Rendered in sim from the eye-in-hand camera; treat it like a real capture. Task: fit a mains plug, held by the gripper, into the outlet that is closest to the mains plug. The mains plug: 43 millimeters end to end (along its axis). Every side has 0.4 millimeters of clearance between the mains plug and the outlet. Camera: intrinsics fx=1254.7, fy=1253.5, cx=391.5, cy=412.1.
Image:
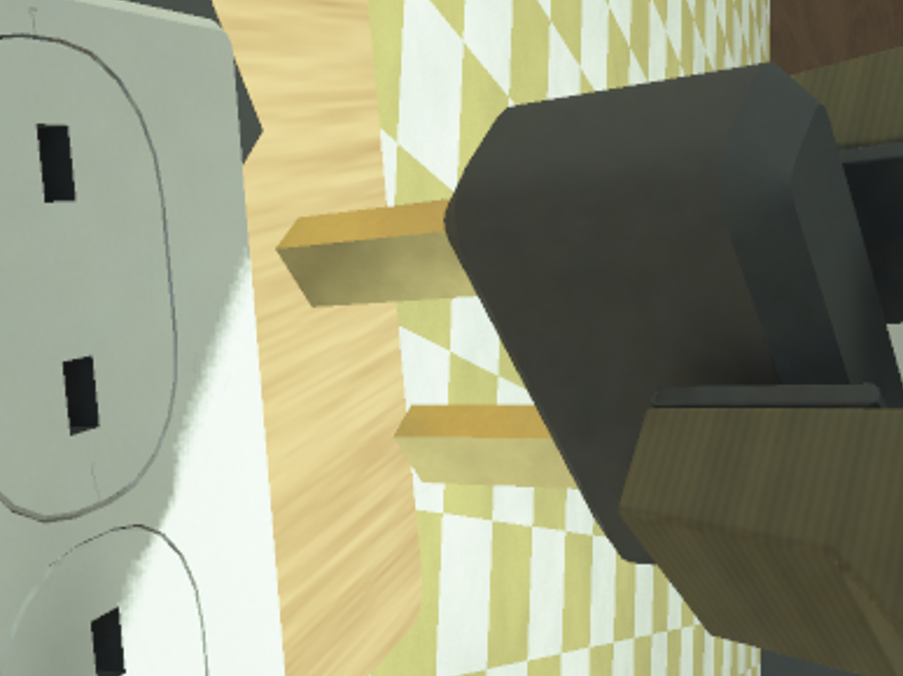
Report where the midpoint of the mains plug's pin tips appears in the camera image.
(359, 358)

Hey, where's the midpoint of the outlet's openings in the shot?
(69, 281)

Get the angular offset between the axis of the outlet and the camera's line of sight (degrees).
54

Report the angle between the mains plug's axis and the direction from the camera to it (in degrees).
52

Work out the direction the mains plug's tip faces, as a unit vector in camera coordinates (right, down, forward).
[-0.80, 0.00, 0.60]

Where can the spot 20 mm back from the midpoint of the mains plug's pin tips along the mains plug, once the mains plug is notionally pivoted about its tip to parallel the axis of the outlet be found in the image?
(583, 355)

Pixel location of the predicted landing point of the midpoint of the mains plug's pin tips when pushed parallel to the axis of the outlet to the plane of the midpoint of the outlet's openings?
(83, 363)

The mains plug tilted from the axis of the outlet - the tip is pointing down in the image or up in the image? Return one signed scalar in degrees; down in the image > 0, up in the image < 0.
1

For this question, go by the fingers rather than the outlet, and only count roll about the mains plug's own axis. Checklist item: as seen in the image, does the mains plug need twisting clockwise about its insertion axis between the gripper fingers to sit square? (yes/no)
No

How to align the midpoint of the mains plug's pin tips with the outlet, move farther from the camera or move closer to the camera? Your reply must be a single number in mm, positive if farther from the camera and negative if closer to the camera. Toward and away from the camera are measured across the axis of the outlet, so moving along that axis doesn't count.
-1.6

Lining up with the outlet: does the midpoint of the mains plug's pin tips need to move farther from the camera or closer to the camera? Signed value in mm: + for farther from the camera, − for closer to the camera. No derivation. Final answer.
-1.6

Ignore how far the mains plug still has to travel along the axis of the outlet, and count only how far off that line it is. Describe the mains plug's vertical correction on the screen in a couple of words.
Move it up

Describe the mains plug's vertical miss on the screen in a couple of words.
Too far down

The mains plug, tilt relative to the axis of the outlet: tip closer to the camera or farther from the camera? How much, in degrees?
15 deg farther

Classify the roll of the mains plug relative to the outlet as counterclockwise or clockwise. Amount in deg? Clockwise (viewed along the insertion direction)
36 deg counterclockwise

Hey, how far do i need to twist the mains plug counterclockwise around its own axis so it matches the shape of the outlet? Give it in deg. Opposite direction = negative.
-36
